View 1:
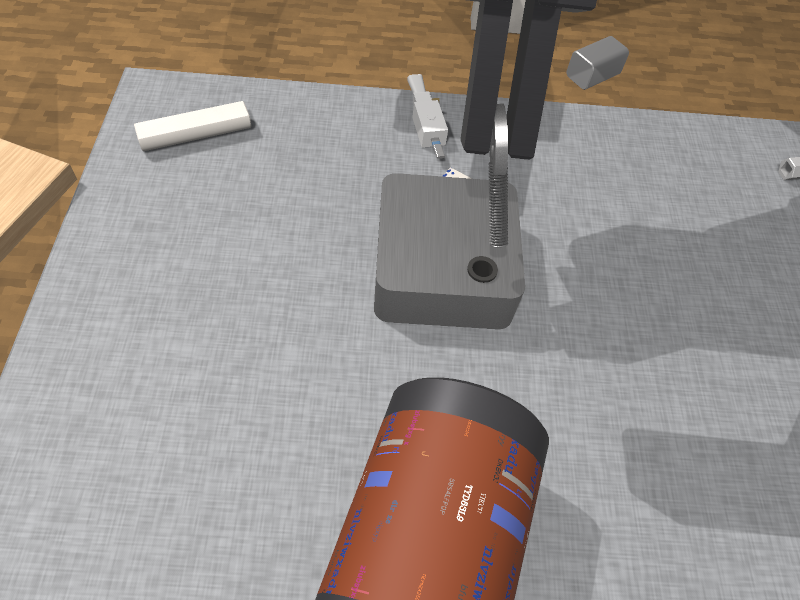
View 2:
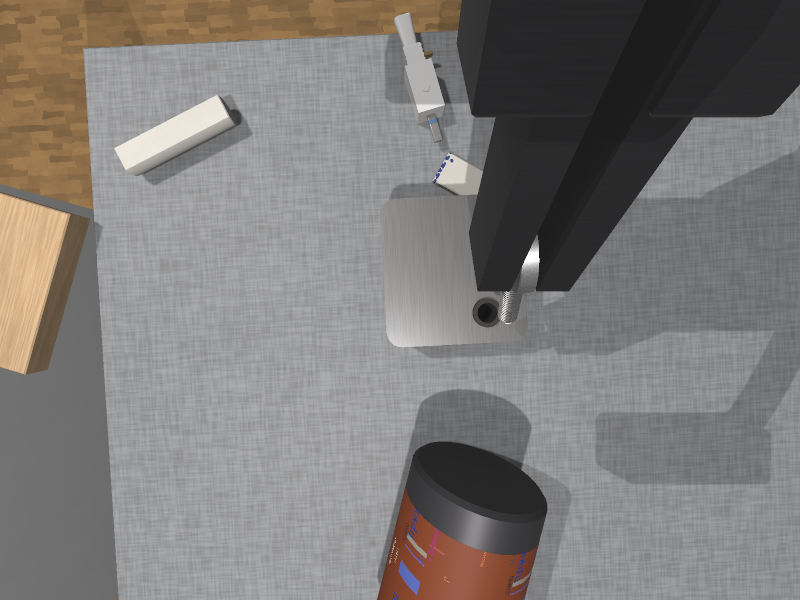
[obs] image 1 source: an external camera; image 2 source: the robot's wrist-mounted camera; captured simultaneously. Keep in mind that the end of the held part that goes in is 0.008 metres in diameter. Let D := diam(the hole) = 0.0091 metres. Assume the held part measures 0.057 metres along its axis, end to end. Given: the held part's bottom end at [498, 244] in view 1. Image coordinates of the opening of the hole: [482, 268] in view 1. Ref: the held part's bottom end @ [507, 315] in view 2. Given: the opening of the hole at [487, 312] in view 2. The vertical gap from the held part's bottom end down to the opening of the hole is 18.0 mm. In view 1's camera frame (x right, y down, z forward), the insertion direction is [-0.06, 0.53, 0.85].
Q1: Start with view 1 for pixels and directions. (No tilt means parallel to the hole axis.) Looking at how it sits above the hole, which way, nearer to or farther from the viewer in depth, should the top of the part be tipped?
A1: Toward the viewer
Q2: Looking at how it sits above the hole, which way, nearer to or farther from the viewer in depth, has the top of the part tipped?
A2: Away from the viewer
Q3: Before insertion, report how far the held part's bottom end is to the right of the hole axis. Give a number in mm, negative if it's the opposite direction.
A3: 3.5
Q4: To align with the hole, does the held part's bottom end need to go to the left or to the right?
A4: Left
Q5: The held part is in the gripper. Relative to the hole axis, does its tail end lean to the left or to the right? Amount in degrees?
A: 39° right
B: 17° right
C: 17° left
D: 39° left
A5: C
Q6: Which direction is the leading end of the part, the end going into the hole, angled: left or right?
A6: right
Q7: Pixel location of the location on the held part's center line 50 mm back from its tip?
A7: [497, 123]
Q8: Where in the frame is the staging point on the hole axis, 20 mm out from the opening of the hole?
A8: [491, 240]
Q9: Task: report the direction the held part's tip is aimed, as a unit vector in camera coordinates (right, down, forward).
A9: [0.08, 0.90, 0.43]
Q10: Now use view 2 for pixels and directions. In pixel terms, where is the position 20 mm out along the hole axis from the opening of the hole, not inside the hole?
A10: [500, 315]
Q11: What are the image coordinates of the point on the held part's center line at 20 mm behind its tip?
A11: [512, 290]
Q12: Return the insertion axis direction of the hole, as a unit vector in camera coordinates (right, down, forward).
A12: [0.00, -0.02, 1.00]
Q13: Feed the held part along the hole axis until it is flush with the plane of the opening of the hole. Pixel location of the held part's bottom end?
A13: [495, 313]
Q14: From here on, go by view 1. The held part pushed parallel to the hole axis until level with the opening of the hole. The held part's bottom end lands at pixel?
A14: [490, 269]
